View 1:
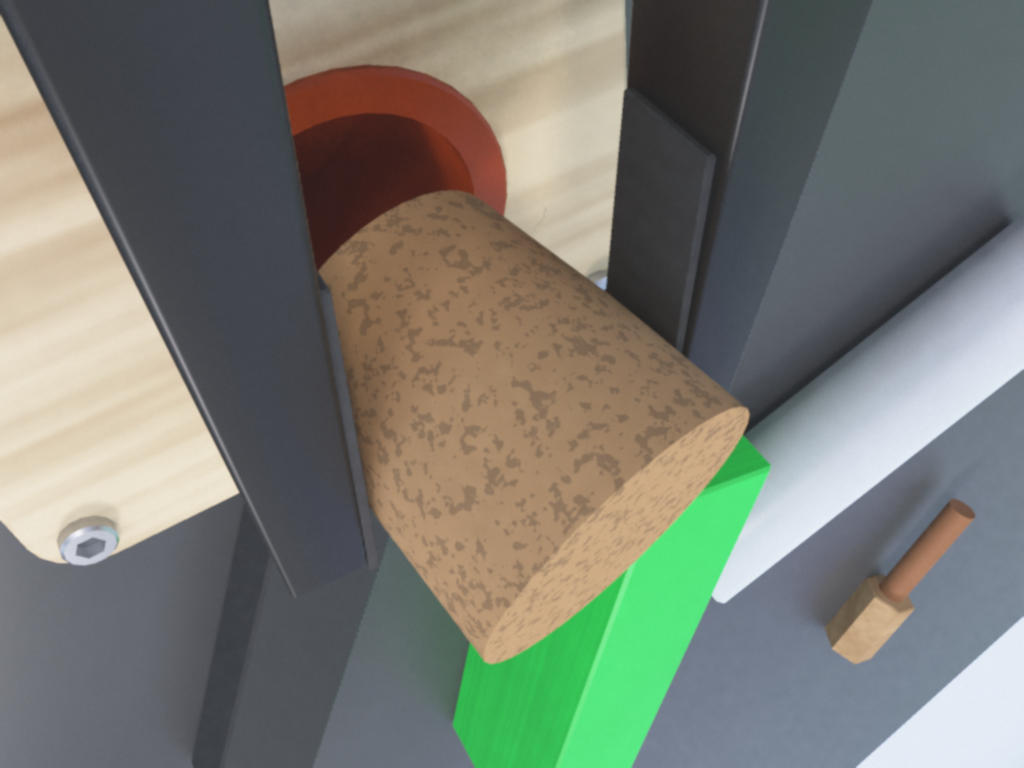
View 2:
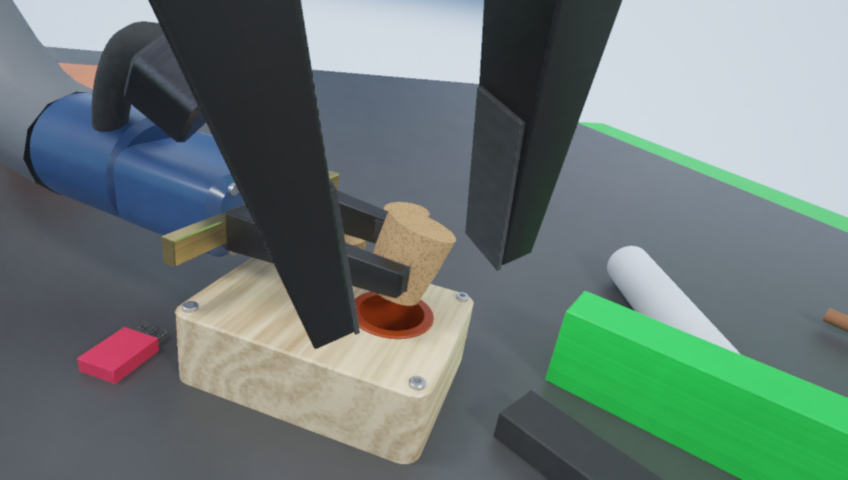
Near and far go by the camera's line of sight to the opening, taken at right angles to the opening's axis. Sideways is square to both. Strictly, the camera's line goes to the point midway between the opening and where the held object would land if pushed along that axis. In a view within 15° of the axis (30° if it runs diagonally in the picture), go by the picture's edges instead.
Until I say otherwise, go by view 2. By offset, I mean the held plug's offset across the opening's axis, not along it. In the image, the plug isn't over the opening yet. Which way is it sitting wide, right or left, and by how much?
Left, 1.1 mm
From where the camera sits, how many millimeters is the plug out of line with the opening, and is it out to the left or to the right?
1.1 mm, to the left
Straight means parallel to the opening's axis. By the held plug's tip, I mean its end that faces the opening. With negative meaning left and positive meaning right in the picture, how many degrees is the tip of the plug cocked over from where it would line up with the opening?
-16°
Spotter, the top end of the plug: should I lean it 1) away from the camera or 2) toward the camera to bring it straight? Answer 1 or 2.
2
